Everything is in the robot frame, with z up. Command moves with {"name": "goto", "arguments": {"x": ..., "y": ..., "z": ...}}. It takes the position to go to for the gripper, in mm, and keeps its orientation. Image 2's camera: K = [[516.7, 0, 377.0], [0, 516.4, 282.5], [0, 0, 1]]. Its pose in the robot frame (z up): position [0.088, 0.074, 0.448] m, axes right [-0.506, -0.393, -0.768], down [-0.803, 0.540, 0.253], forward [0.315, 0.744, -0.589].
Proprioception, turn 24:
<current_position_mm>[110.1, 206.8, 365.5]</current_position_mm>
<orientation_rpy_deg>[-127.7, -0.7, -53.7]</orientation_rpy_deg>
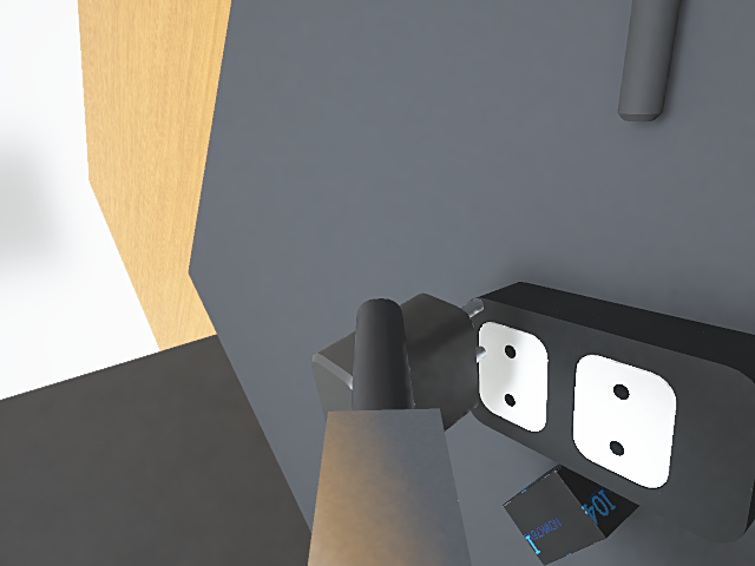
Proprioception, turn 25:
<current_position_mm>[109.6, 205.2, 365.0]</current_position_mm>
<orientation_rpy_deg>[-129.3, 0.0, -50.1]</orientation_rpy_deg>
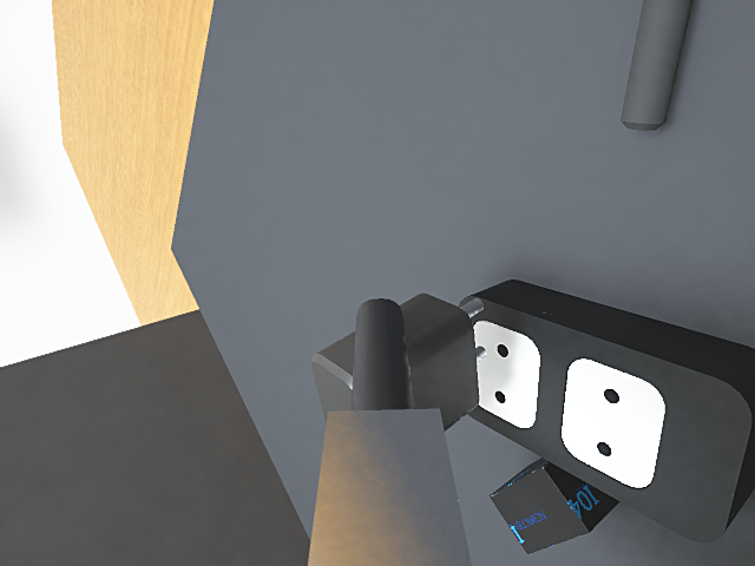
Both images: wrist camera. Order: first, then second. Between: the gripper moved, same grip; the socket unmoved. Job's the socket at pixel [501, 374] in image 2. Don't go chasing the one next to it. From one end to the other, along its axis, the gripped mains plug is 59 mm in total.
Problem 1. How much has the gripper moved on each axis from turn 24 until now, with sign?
[-0.5, -1.6, -0.5]

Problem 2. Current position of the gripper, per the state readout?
[109.6, 205.2, 365.0]

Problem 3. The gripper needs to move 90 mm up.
{"name": "goto", "arguments": {"x": 109.6, "y": 205.2, "z": 455.0}}
